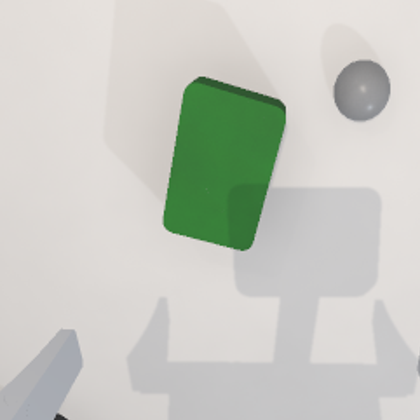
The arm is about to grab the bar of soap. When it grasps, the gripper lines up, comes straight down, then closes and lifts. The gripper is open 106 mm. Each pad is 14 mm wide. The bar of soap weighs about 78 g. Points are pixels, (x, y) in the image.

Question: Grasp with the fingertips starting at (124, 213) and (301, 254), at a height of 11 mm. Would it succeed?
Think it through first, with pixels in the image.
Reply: Way in: clear.
The fingers overlap it by 13 mm from their tips.
Width at the pads: 51 mm
Once gripped, the pads press on it about 5° from head-on.
Weight: about 78 g
Center of mass: (223, 167), 38 mm horizontally from the middle of where it's gripped
The pads can hold that.
Answer: Yes
